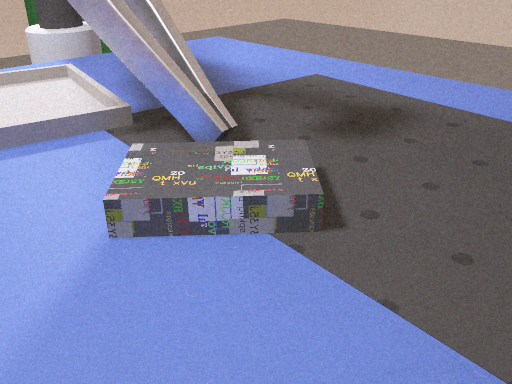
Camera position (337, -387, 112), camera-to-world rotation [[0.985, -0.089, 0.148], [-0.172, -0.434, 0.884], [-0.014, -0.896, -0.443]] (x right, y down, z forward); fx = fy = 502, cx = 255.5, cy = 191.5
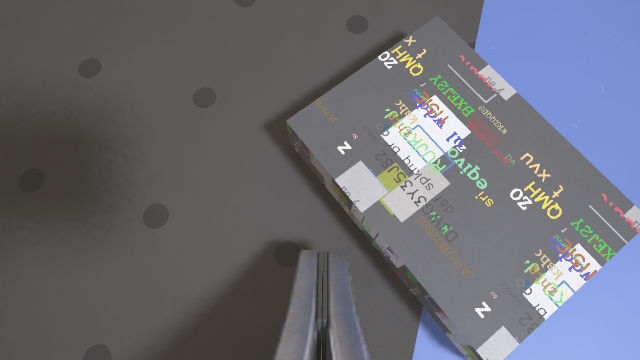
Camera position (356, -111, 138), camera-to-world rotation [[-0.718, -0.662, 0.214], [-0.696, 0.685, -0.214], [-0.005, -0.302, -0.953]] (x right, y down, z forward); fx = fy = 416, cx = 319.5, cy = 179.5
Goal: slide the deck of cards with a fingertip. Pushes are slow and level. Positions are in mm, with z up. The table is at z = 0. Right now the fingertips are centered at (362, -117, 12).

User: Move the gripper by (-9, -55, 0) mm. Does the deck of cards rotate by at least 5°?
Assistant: No

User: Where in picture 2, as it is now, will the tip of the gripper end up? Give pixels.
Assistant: (462, 171)

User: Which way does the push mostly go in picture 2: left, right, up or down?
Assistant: right
